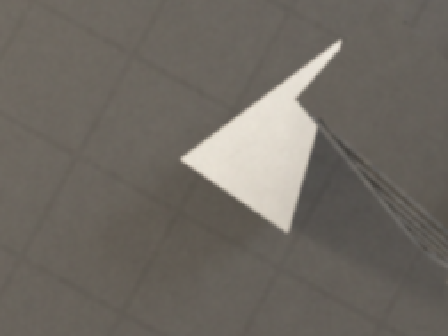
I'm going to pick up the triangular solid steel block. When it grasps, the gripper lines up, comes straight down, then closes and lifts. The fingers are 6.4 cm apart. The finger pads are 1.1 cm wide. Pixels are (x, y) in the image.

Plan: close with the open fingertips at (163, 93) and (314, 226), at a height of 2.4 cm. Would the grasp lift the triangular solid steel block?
Yes.
